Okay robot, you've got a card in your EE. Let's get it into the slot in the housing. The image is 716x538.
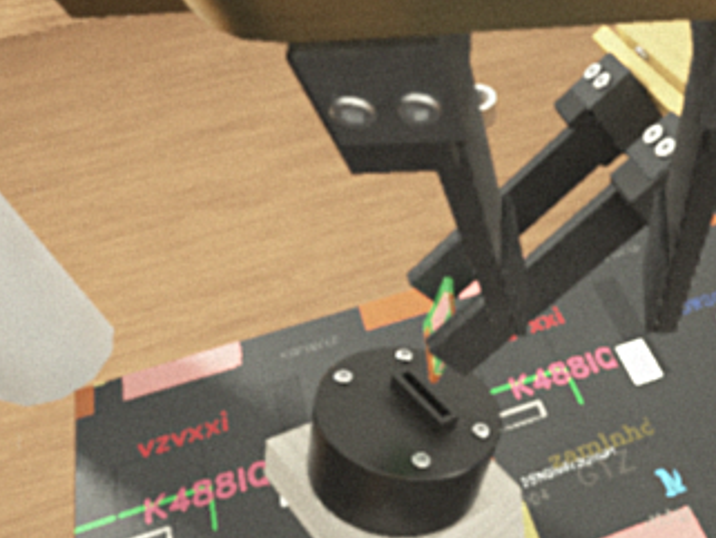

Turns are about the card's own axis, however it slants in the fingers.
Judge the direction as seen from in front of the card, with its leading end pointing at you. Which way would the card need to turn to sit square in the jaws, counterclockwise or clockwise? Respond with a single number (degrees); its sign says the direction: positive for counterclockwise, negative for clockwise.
0
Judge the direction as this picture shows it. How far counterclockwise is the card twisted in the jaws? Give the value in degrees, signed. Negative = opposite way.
0
